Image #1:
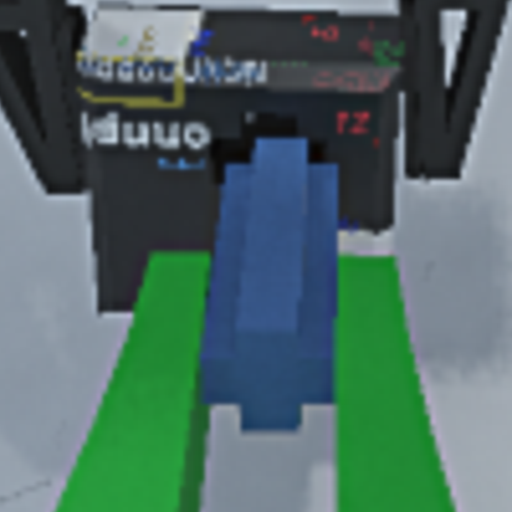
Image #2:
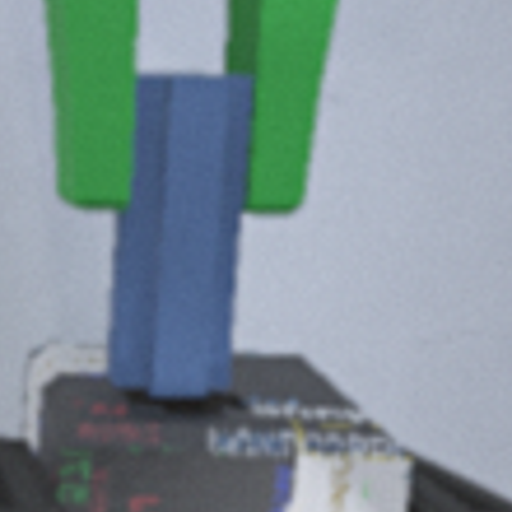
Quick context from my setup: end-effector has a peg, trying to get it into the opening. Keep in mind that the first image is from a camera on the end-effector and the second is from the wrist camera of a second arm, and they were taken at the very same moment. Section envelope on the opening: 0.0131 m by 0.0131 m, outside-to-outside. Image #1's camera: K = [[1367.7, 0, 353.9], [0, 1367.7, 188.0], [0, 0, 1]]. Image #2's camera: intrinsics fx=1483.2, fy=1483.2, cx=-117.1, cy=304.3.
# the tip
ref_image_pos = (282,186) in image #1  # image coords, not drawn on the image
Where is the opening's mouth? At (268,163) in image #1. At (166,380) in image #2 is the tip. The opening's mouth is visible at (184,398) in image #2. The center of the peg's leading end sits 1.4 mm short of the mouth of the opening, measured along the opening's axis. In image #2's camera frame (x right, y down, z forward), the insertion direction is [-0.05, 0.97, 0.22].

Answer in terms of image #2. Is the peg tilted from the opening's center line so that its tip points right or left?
right
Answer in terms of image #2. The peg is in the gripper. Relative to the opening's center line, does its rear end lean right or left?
left
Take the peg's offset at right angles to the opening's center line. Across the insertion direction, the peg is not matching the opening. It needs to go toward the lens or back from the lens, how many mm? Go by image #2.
Toward the lens, 2 mm.
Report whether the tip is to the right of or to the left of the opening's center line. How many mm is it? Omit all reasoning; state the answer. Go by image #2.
left, 2 mm
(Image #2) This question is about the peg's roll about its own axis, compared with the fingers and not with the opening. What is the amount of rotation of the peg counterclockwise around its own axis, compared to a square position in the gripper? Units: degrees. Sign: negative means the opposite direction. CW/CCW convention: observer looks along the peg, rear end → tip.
0
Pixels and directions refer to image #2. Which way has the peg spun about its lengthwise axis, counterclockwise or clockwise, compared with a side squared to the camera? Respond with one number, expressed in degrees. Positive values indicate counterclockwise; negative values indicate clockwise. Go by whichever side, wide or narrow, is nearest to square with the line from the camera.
13
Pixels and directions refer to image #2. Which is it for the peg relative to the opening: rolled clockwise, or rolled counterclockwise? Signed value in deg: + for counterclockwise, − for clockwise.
1
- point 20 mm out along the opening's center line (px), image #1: (254,265)
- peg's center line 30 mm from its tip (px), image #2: (184,108)
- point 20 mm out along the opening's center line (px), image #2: (202,218)
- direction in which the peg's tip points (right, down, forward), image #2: [-0.03, 0.98, 0.20]
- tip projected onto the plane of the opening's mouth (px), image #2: (165,392)
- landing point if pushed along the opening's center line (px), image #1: (283,179)
